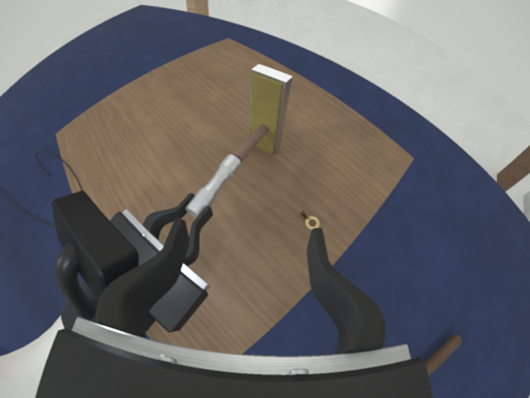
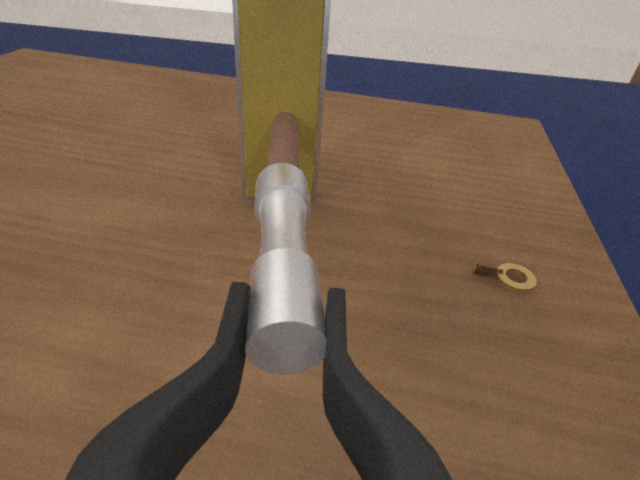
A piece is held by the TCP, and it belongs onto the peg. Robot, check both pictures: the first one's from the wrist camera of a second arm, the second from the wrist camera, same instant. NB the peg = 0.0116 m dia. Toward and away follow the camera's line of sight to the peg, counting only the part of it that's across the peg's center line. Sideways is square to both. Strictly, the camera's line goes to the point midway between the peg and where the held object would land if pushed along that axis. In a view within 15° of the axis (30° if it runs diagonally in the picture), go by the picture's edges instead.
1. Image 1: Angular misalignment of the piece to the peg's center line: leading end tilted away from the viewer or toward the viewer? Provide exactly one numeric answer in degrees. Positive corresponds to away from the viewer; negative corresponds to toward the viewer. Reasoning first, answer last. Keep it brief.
If it were straight, the piece would be seen about 63° from end-on
It's seen about 60° from end-on
Its rear end leans 63 - 60 = 3° toward the viewer, so its leading end points away from the viewer
Answer: 3
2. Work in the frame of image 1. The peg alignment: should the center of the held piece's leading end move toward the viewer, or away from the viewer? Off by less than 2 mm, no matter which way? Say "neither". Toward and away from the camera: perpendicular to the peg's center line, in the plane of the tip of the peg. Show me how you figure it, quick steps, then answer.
Image 1: leading end at (234, 160), peg at (237, 158)
Image 2: leading end at (281, 186), peg at (282, 183)
Let g be the gap along the axis, d the offset away from image 1's camera, and s the offset to the right in image 1
s ≈ -1.1 mm
In image 1 it looks 4.3 mm out along the axis: 0.88 g + 0.48 d = 4.3
In image 2 it looks 0.7 mm out along the axis: 0.51 g + 0.79 d + 0.33 s = 0.7
Solving: g = 6.4 mm, d = -2.8 mm
Answer: Away
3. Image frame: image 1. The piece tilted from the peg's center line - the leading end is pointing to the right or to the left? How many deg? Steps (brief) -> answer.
Leading end at (234, 160)
50 mm back along its center line: (204, 198)
If it were straight, that would be at (202, 198)
The difference has a component of 1.7 px to the right
At about 1.1 px/mm, that's 1.7 / 1.1 = 1.5 mm
Its rear end leans asin(1.5 / 50) = 2° that way, so its leading end points to the left
Answer: 2° left
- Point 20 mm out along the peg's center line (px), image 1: (226, 171)
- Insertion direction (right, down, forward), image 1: [0.52, -0.74, 0.42]
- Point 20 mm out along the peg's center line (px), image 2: (280, 216)
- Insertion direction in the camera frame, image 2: [-0.04, -0.62, 0.79]
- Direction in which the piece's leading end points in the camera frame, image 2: [-0.09, -0.60, 0.80]
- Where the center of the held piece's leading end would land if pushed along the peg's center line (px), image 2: (282, 176)
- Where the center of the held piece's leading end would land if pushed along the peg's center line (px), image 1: (237, 156)
